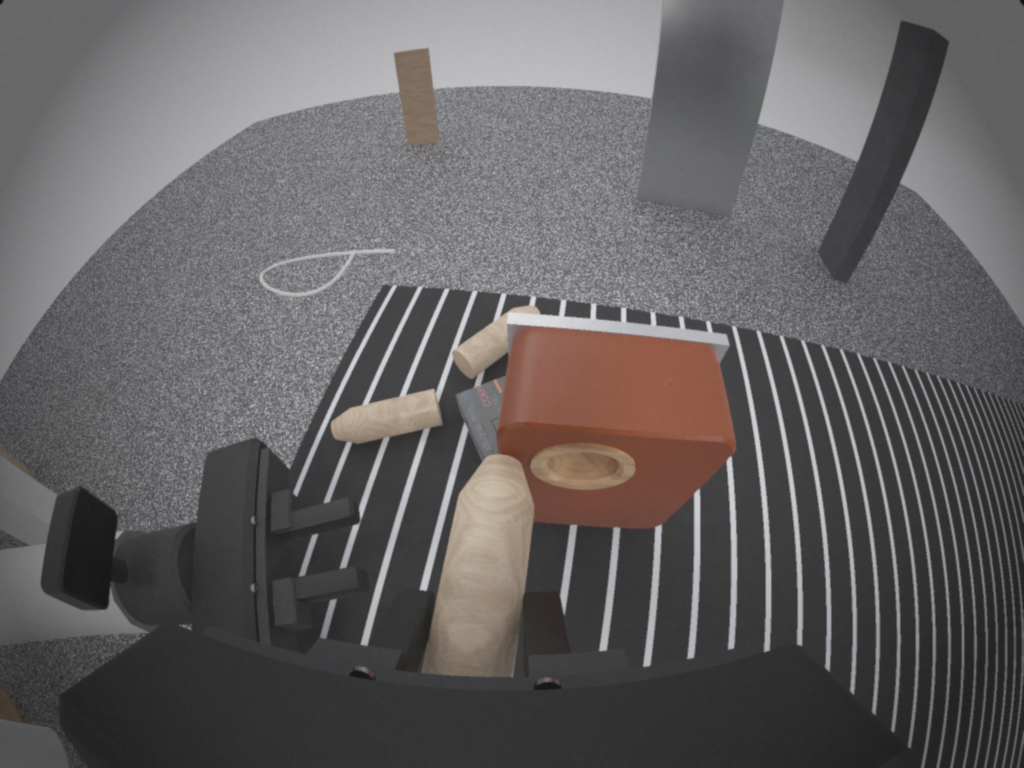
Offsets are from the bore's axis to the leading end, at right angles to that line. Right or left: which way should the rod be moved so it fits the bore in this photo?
right
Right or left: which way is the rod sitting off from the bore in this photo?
left
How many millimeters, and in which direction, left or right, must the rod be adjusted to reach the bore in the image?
27.8 mm, right
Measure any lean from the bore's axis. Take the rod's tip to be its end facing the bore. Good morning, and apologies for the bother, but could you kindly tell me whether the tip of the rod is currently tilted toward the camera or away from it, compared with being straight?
Away
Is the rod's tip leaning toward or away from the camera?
It's leaning away from the camera.
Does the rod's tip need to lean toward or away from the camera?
It needs to lean toward the camera.
